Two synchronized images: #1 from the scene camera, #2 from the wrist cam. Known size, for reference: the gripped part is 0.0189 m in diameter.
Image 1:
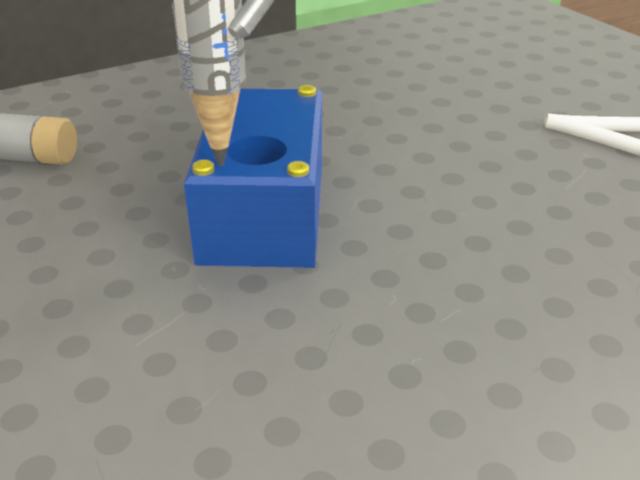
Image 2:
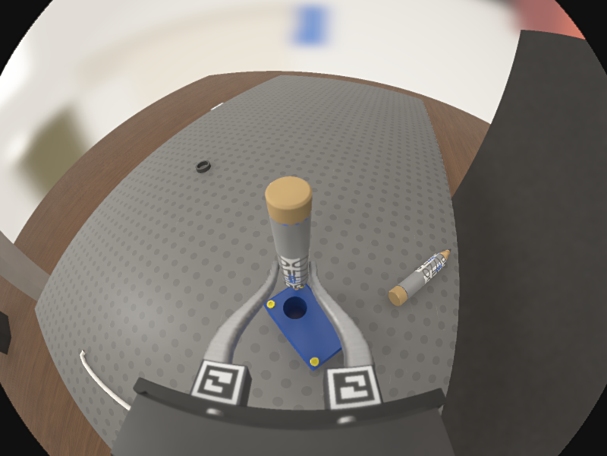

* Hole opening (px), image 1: (257, 150)
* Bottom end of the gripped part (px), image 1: (220, 164)
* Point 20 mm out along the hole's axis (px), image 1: (253, 94)
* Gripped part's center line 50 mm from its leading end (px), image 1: (207, 7)
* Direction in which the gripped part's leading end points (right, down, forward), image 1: [-0.01, 0.81, 0.58]
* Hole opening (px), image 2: (295, 307)
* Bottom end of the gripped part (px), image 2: (296, 289)
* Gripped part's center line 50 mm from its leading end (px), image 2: (294, 262)
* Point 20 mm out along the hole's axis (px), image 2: (293, 300)
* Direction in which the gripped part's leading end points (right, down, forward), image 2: [0.00, 0.59, 0.81]
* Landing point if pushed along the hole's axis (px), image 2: (296, 290)
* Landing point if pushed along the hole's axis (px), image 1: (221, 167)

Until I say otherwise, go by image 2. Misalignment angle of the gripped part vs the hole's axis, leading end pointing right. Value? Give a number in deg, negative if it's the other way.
0

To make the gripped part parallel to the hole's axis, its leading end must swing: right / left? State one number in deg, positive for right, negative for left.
0

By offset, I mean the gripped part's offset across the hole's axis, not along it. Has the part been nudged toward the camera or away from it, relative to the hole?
Away from it

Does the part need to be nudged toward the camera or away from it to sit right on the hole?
Toward it

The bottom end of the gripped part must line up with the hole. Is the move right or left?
Left

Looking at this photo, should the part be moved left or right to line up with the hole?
It should be moved left.

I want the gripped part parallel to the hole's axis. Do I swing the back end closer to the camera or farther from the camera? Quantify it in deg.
Farther, 1 deg

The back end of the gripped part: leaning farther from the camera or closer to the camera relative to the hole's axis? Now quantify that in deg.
Closer, 1 deg
